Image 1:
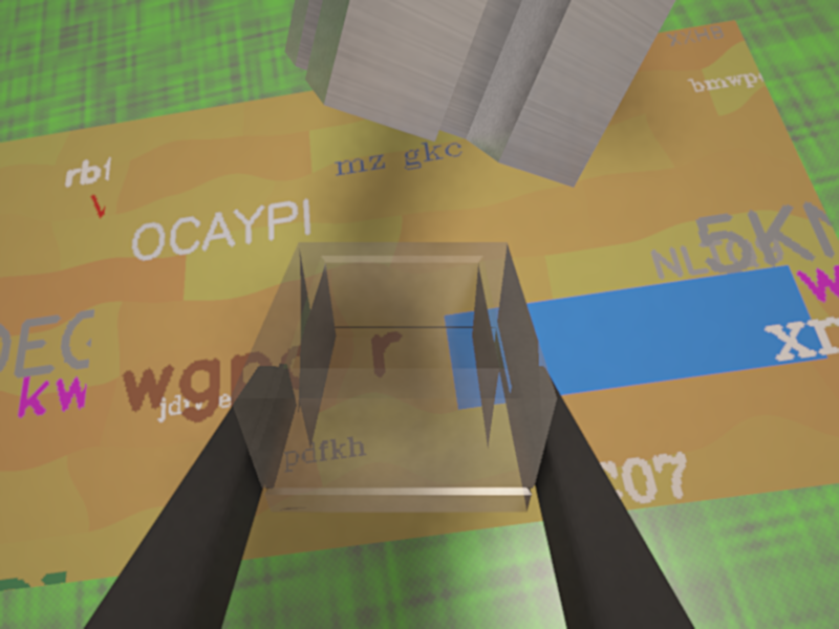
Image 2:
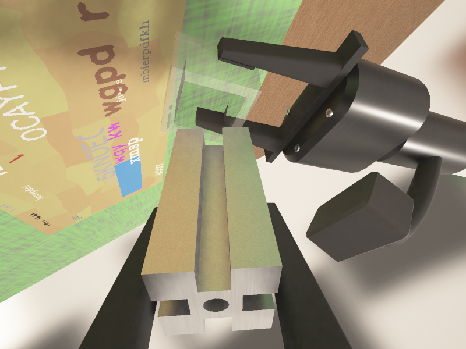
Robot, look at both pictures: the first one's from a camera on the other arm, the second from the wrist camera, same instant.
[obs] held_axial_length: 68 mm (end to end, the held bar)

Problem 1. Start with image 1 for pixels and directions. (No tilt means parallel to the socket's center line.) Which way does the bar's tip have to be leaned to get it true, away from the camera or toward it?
Away
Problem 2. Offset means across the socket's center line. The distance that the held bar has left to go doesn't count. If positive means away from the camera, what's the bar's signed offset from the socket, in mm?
-3 mm
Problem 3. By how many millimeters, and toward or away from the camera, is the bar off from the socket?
3 mm toward the camera.
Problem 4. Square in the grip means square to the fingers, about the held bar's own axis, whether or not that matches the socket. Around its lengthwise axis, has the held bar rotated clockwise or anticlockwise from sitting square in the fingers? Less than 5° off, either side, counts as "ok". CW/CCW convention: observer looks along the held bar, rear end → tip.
ok
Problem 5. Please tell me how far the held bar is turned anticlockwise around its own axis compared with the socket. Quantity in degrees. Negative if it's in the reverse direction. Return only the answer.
+20
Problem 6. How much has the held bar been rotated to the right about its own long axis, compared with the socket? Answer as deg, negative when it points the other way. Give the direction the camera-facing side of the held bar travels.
+20
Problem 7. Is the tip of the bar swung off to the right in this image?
No.
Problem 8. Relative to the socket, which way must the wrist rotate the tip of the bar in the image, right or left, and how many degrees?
Right, 21 degrees
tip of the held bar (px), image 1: [418, 114]
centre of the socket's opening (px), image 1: [399, 303]
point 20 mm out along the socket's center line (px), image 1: [395, 190]
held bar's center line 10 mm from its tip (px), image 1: [449, 27]
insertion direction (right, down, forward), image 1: [0.00, 0.80, 0.60]
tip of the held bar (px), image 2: [214, 157]
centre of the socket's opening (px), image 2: [207, 112]
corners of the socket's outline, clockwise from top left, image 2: [184, 82], [244, 98], [225, 136], [173, 125]
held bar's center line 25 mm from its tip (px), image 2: [215, 193]
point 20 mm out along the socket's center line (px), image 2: [207, 142]
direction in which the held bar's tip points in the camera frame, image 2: [-0.06, -0.59, 0.80]
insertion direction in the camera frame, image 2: [-0.05, -0.85, 0.53]
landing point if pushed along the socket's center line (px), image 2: [214, 109]
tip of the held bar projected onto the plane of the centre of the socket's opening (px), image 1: [419, 312]
